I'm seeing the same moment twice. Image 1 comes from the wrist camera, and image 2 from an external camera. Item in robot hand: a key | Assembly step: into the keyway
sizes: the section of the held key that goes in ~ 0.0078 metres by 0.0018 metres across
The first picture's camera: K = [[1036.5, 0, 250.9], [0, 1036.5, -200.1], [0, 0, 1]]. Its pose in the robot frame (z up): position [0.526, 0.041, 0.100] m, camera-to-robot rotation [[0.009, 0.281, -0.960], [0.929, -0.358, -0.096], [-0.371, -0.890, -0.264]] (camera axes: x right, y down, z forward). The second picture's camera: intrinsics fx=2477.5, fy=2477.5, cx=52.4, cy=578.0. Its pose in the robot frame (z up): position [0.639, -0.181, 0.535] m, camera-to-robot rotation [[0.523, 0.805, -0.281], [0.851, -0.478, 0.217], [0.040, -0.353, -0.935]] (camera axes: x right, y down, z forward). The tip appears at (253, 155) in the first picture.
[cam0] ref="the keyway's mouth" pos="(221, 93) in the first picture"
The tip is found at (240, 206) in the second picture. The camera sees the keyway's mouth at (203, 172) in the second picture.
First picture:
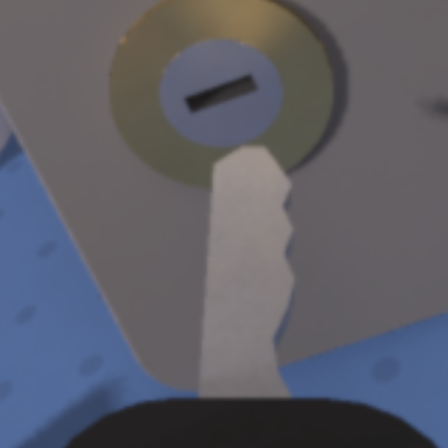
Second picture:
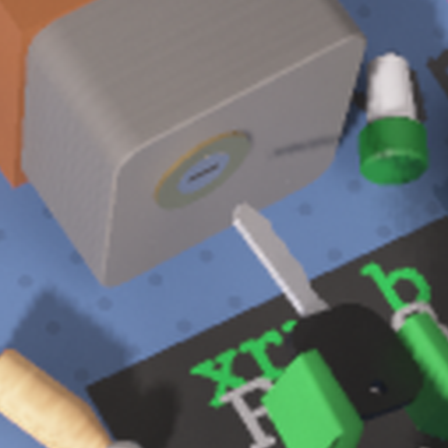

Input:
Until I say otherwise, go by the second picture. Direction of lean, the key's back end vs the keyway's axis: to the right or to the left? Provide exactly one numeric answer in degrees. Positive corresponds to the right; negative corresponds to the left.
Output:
1

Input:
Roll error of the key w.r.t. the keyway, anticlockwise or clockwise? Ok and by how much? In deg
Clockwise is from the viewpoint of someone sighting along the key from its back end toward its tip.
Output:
22° clockwise

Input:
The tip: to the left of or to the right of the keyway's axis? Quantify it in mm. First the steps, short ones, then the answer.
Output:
Tip at (240, 206), keyway at (203, 172)
Gap along the axis ≈ 11.0 mm
Pushed straight in, it lands at (214, 170)
Its miss has a component of 10.5 px to the right
Scale that way ≈ 4.43 px/mm
Offset = 10.5 / 4.43 = 2.4 mm
So: 2.4 mm right

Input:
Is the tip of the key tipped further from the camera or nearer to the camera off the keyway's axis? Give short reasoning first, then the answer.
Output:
If it were straight, the key would be seen about 69° from end-on
It's seen about 67° from end-on
Its back end leans 69 - 67 = 2° nearer to the camera, so its tip points further from the camera
So: Further

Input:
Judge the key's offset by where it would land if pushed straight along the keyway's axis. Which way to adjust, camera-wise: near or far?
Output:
Near.

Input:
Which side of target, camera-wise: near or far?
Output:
Far.
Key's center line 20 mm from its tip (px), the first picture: (252, 293)
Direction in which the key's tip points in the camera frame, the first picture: [0.00, -0.25, 0.97]
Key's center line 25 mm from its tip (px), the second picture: (301, 289)
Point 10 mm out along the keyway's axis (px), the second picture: (227, 206)
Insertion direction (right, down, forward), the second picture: [-0.52, -0.80, 0.28]
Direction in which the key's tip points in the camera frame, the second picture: [-0.52, -0.79, 0.32]
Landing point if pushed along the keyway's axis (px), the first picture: (252, 95)

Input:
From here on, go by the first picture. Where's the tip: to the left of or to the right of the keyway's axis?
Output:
Right
